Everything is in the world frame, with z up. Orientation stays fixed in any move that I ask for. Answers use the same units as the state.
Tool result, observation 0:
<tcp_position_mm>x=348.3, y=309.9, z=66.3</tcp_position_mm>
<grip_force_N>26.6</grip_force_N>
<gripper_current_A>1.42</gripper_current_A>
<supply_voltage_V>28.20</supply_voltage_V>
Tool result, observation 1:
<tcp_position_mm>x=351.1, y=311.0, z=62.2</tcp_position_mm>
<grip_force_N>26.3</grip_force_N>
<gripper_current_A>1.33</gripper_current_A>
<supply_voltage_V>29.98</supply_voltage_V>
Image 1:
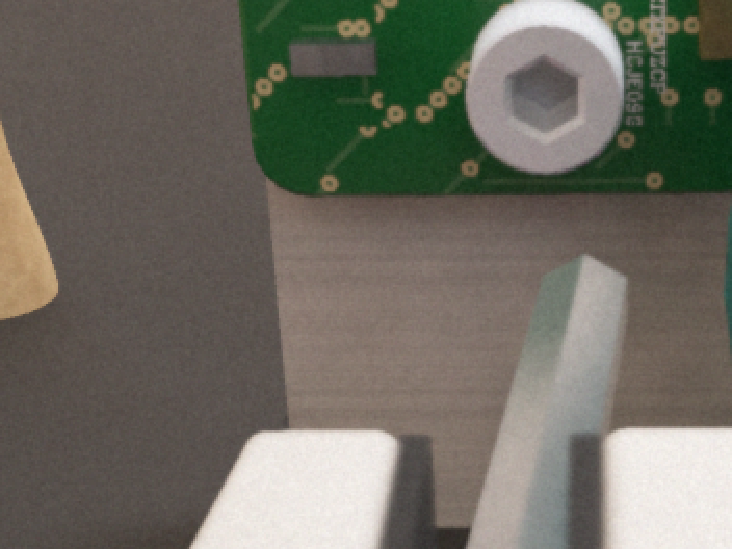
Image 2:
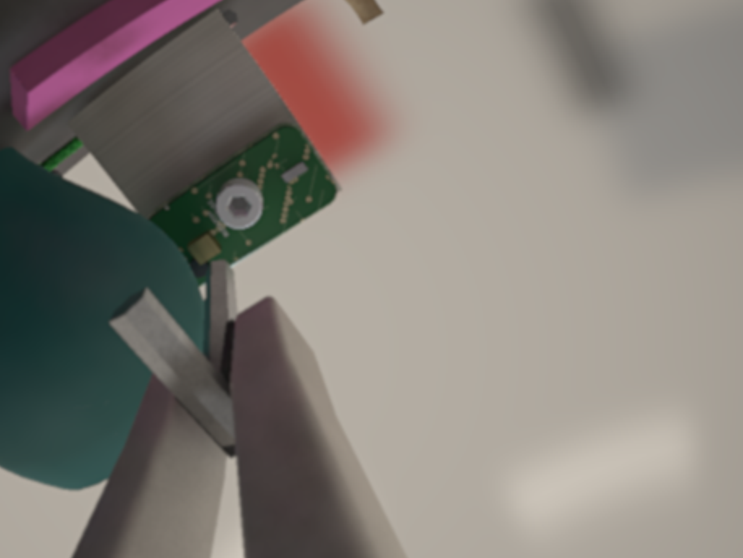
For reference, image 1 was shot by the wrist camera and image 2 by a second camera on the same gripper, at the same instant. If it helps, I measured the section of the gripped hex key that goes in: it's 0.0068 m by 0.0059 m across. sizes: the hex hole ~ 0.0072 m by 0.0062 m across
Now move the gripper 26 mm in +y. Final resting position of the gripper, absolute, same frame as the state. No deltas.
x=351.1, y=337.0, z=62.2
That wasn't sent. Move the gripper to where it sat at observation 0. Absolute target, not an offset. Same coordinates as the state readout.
x=348.3, y=309.9, z=66.3
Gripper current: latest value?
1.33 A
